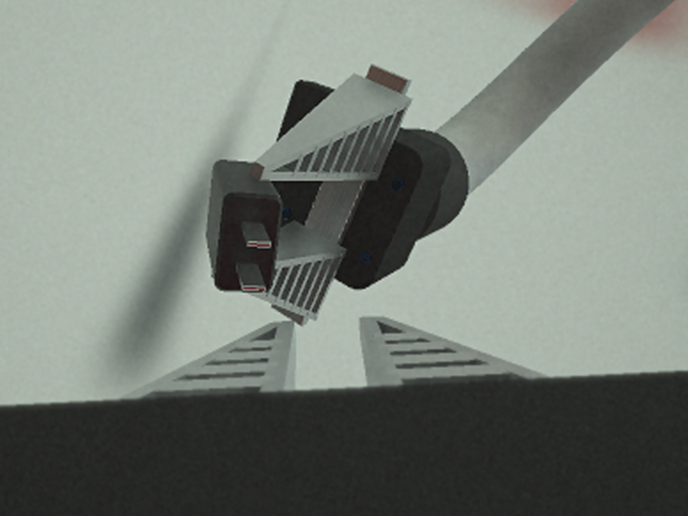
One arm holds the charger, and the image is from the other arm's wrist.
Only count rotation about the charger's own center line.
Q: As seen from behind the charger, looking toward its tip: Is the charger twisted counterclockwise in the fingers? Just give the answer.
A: No

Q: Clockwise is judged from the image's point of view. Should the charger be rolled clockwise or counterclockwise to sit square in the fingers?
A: Clockwise

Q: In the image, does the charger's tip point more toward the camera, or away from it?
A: Toward

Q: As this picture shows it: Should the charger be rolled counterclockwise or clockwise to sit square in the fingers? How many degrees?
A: Clockwise, 13 deg
